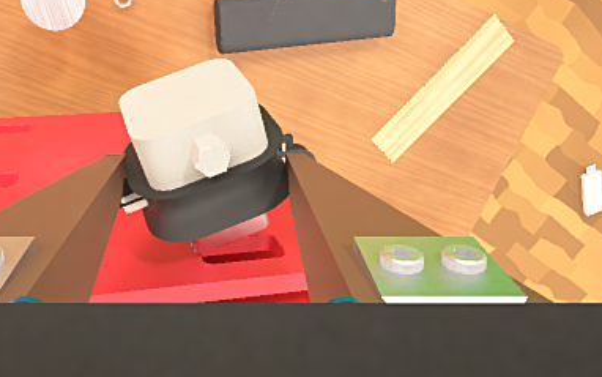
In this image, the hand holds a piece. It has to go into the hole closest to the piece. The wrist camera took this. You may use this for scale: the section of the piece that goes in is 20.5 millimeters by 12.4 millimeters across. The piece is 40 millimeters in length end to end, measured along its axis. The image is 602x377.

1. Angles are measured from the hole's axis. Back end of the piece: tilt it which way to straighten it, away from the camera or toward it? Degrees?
Away from the camera, 15°

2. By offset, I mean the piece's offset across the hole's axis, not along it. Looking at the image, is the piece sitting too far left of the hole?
Yes

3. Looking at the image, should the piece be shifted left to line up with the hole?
No

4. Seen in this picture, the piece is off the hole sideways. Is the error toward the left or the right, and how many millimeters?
Toward the left, 3.4 mm

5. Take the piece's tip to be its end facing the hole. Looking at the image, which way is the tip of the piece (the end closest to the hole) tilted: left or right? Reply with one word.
right

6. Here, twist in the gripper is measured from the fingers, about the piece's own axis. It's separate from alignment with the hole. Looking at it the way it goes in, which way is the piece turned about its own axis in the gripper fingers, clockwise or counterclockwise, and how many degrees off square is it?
16° counterclockwise

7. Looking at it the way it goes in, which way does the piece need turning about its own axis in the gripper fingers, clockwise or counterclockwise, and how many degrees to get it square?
16° clockwise
